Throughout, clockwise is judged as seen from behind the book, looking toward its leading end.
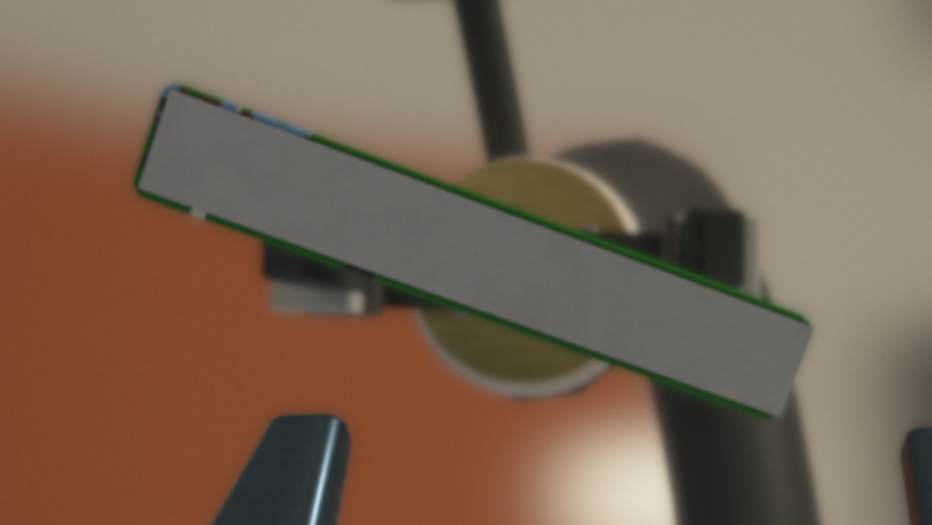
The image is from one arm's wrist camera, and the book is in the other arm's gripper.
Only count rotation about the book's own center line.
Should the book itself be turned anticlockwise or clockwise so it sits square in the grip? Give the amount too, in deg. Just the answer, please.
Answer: clockwise, 19°
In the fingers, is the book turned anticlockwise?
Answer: yes
